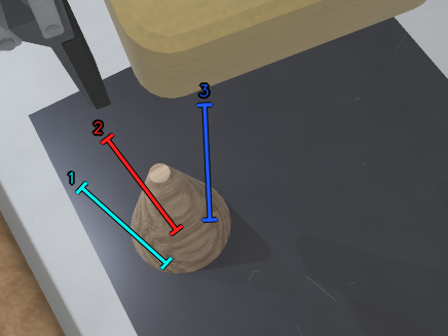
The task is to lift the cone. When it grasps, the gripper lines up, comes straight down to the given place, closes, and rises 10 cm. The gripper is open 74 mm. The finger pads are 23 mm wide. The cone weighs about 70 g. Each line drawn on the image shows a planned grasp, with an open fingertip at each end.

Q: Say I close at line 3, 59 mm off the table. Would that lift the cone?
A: No.
